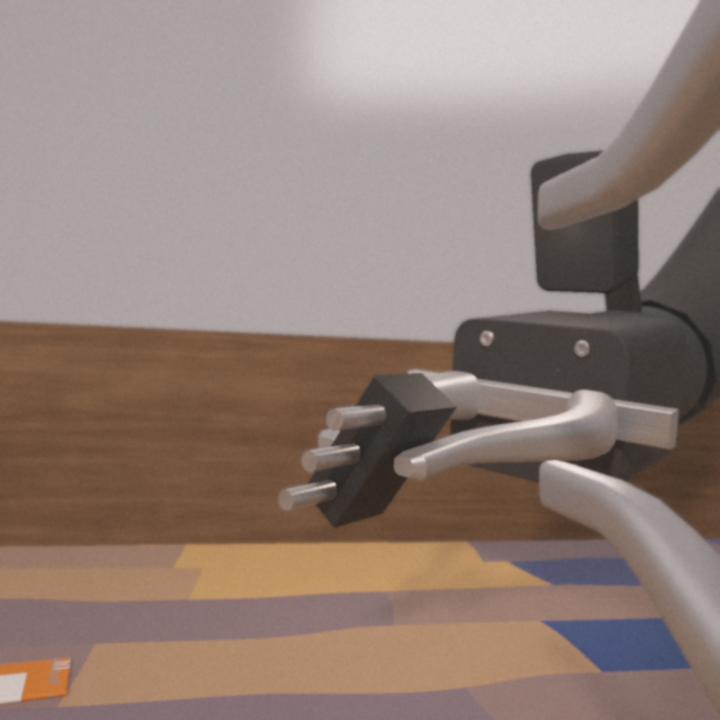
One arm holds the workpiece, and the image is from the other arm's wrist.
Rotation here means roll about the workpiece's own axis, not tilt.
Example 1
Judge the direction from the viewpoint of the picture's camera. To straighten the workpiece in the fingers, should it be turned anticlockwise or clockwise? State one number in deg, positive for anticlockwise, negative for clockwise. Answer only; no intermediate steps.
32
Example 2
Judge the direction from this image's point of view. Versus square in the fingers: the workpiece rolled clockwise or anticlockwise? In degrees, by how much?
Clockwise, 32°
